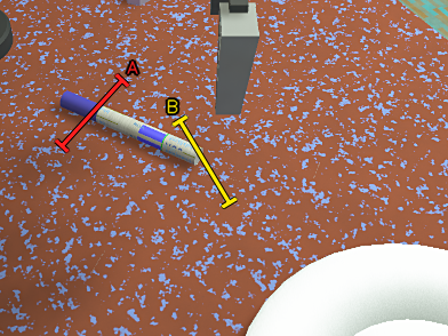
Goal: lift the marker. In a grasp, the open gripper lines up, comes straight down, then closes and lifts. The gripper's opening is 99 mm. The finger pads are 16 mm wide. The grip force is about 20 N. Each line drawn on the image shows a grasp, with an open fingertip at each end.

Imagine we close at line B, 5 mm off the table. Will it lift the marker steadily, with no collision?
No.
